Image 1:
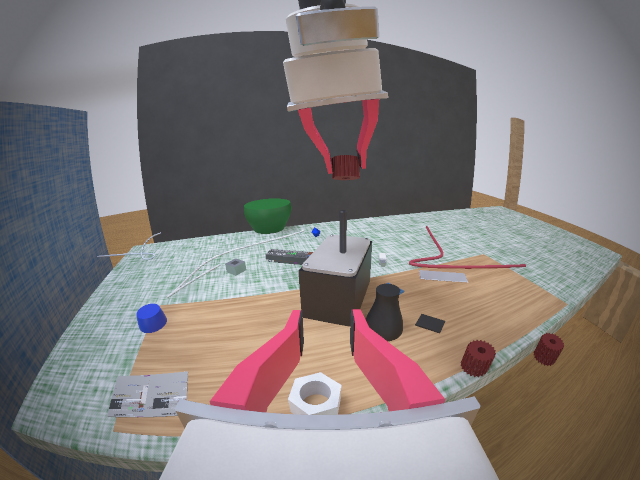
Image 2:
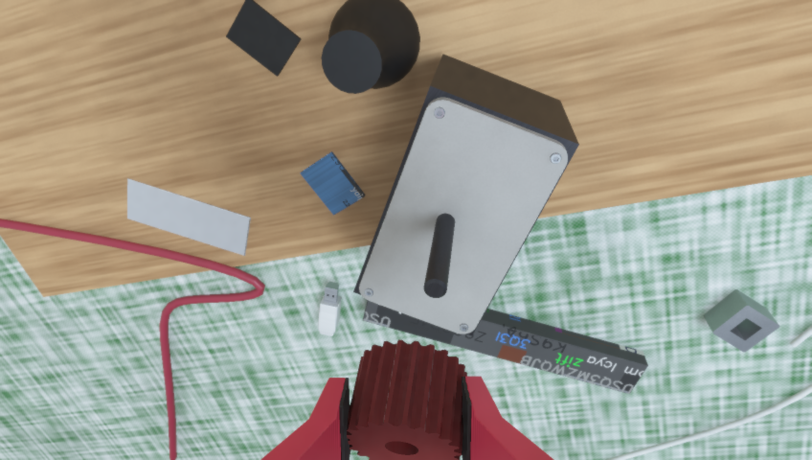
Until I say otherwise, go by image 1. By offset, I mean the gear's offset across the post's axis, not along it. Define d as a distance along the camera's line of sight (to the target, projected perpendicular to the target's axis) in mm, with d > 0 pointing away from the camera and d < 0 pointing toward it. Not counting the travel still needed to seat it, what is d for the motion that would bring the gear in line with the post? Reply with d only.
-1.7

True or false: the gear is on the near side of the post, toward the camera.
False

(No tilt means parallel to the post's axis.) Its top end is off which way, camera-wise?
Away from the camera.

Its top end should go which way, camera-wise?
Toward the camera.

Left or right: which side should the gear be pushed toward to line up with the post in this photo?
left
